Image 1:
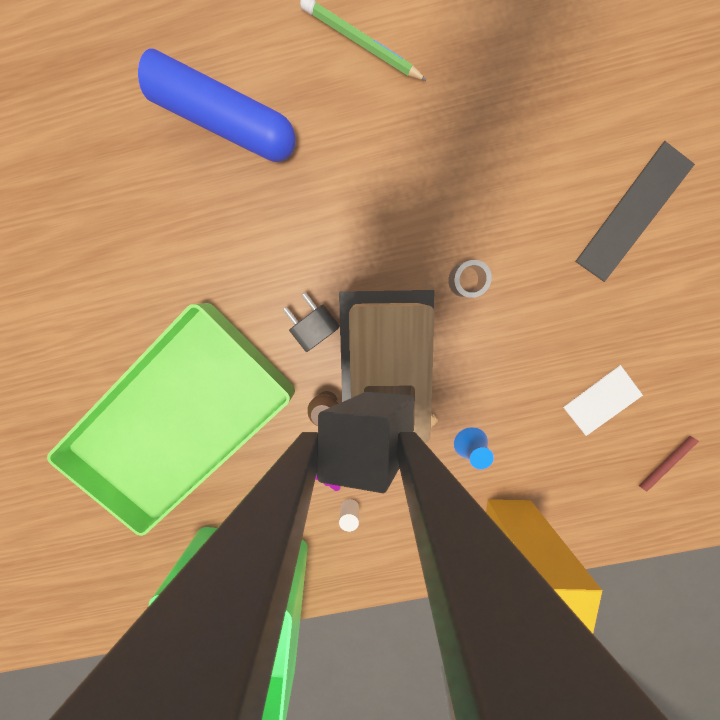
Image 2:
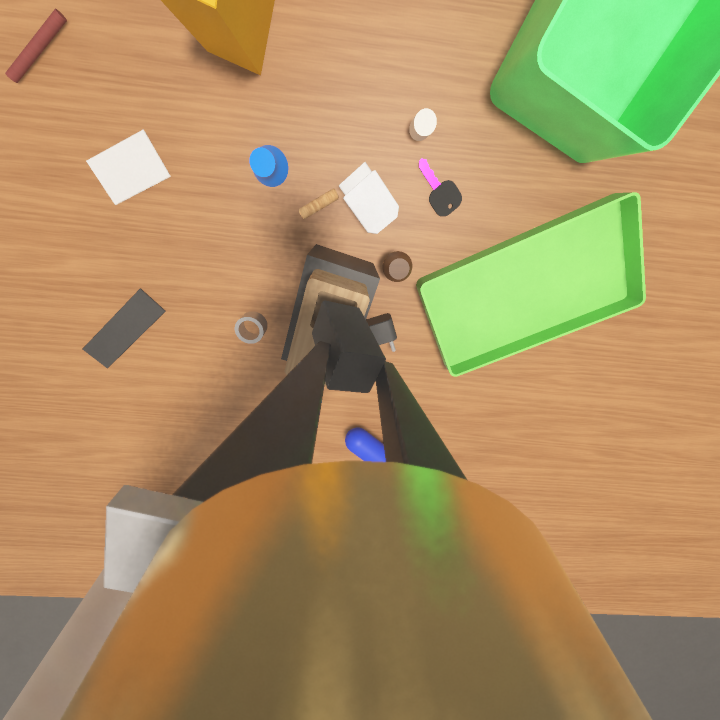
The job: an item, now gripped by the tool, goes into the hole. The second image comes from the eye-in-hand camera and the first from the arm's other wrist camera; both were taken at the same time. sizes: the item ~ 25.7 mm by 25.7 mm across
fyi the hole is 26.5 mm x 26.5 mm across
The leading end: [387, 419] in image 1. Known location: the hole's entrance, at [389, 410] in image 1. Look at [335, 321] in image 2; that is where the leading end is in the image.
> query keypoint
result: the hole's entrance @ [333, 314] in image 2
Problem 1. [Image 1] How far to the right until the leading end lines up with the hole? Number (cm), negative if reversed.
0.20

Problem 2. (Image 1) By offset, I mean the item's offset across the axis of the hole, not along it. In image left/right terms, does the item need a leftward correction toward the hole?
No

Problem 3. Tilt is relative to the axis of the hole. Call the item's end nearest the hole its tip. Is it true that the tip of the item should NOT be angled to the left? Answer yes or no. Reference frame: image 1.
no

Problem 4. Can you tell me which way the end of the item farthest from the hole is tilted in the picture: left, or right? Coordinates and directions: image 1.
Left

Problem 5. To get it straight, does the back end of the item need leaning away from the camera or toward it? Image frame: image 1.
Away from the camera

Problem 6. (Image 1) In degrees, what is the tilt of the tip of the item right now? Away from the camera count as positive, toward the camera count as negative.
+13°

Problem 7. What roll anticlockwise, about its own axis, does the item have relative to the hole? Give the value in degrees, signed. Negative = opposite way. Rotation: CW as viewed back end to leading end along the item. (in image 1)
-1

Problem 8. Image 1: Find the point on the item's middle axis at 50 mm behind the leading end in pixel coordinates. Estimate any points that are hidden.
[353, 449]

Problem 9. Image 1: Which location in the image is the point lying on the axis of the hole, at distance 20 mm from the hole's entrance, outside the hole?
[392, 425]

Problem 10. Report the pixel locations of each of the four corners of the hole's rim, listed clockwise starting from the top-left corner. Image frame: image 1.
[363, 386], [415, 385], [414, 433], [364, 433]

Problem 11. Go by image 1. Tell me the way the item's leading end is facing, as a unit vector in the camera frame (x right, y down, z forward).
[0.31, -0.05, 0.95]

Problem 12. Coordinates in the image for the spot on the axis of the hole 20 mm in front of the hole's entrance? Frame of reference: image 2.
[332, 324]

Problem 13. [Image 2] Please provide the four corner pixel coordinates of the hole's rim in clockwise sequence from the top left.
[319, 290], [358, 302], [346, 337], [309, 327]

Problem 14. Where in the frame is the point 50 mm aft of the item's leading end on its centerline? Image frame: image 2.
[355, 371]

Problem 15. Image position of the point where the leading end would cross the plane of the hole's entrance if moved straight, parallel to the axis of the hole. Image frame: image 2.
[336, 315]

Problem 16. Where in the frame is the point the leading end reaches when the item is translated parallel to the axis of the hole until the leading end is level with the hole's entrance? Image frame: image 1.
[385, 410]

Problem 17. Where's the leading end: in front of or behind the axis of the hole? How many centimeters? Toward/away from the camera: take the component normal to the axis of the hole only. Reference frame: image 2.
Behind, 0.02 cm

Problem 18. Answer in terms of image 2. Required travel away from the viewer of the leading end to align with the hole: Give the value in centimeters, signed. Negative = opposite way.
-0.02
